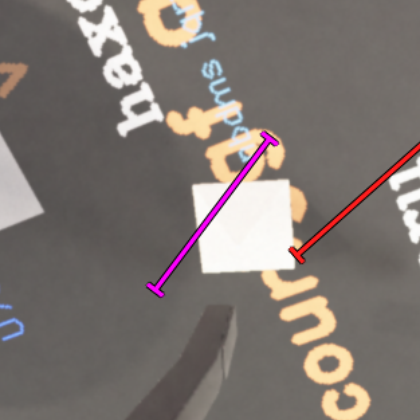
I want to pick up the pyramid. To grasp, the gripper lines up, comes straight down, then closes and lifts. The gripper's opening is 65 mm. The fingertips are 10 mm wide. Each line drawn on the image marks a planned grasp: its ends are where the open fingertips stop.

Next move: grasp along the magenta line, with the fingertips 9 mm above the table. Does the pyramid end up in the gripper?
No
